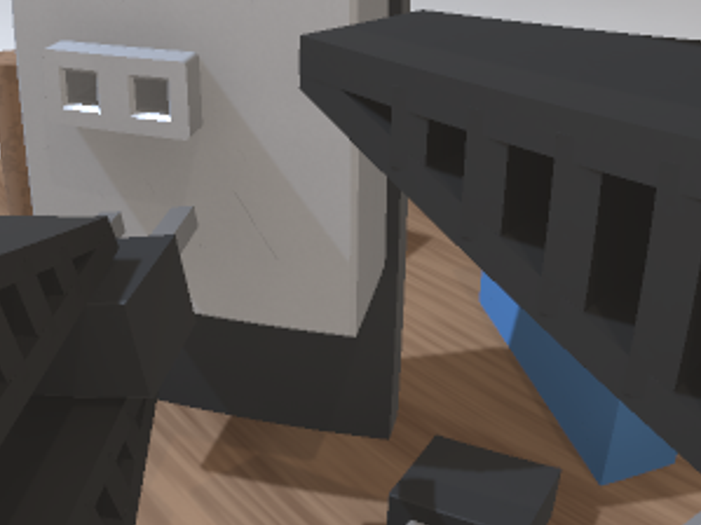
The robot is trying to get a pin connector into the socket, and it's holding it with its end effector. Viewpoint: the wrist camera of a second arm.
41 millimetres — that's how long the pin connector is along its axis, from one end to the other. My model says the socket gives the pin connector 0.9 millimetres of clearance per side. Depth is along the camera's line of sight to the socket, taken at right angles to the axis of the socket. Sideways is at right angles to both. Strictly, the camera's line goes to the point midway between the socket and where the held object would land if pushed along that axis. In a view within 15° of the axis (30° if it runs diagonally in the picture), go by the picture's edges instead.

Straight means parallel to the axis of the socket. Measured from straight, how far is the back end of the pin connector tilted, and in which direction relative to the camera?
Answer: 8°, toward the camera

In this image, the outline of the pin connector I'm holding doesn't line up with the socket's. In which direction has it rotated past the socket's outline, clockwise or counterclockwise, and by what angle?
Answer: Counterclockwise, 11°.

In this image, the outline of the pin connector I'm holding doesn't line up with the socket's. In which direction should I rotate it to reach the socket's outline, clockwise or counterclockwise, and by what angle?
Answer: Clockwise, 11°.

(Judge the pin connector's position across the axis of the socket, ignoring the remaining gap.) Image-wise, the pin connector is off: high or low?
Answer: Low

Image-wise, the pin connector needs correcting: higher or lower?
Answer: Higher

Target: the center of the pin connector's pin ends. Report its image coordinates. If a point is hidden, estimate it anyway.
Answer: [148, 219]

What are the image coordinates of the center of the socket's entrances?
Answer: [113, 94]

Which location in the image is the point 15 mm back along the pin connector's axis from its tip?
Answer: [114, 261]

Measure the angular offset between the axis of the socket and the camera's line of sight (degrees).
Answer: 34°

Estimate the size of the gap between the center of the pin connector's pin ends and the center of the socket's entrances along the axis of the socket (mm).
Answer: 2.3 mm

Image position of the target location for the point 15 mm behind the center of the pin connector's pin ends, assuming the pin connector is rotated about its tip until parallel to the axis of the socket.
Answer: [103, 265]

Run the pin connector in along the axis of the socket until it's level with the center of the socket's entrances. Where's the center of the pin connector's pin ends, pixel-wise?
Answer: [154, 213]
